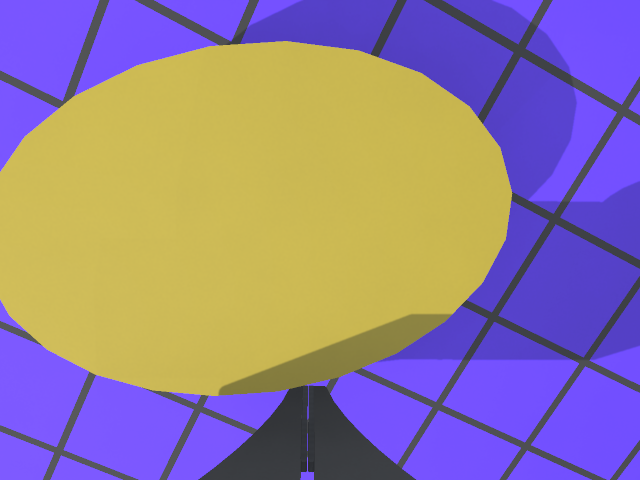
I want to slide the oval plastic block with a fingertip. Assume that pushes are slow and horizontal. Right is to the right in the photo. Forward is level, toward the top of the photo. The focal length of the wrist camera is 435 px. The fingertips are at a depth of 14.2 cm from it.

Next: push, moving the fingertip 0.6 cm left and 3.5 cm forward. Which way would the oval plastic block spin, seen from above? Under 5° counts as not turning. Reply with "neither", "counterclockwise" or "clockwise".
neither
